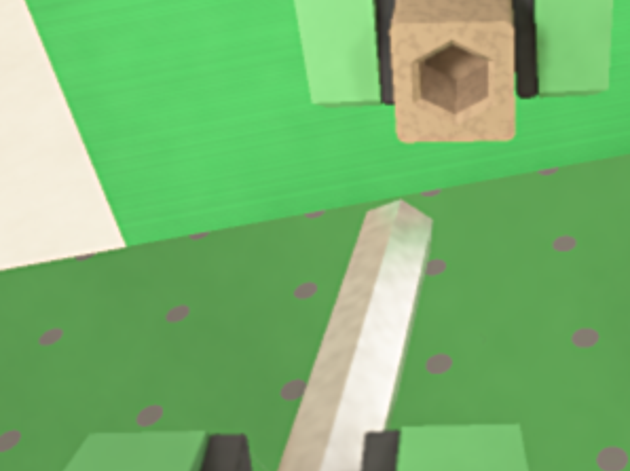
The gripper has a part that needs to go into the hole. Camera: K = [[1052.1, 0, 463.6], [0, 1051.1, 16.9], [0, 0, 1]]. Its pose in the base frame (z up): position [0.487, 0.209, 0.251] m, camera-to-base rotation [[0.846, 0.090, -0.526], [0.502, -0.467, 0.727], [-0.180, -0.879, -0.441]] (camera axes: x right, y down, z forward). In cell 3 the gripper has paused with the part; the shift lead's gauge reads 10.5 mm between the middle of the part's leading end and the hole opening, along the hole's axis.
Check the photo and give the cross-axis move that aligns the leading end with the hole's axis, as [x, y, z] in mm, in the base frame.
[5.0, 3.4, 8.0]

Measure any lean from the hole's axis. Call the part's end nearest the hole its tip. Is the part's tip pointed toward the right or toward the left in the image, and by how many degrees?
Toward the right, 5°

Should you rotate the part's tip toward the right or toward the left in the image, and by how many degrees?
Toward the left, 5°

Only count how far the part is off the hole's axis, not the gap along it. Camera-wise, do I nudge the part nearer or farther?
nearer

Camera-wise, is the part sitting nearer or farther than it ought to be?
farther

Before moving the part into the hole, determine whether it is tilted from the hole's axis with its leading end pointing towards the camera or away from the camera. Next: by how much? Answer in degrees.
away, 2°

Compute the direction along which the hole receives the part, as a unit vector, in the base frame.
[-0.50, 0.86, -0.05]

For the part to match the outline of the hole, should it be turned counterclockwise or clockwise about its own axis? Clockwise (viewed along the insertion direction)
counterclockwise
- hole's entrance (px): (453, 83)
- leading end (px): (399, 229)
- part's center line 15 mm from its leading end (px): (367, 341)
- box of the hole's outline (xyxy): [418, 49, 488, 116]
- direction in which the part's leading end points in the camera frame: [0.10, -0.37, 0.92]
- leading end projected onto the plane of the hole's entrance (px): (407, 165)
